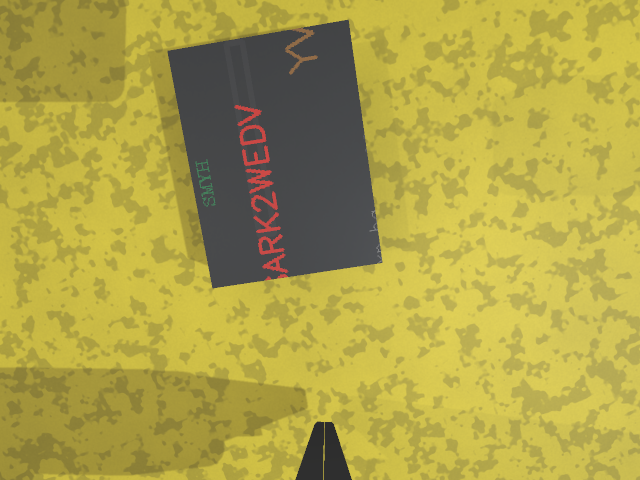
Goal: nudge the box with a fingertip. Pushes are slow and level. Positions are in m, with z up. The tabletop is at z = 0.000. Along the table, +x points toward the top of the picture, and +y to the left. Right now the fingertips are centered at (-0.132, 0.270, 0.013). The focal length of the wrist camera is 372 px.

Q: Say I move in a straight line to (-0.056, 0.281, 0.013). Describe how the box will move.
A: It slides along with almost no turn.
